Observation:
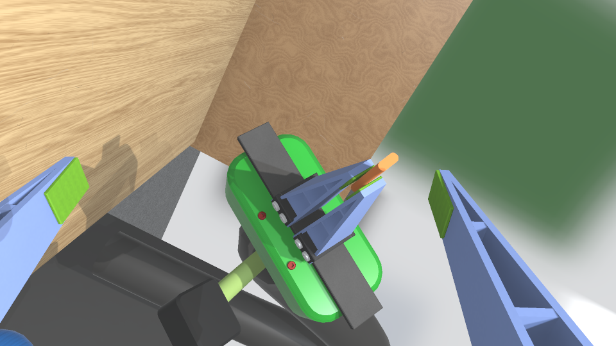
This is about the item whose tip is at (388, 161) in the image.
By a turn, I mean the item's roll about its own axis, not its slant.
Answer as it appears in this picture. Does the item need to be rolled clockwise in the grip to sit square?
Yes

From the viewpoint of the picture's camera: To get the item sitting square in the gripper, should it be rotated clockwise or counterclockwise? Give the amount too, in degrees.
6° clockwise

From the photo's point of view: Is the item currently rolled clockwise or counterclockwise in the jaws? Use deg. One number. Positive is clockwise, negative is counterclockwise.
-6

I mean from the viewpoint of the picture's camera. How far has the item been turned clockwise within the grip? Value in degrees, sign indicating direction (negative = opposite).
-6
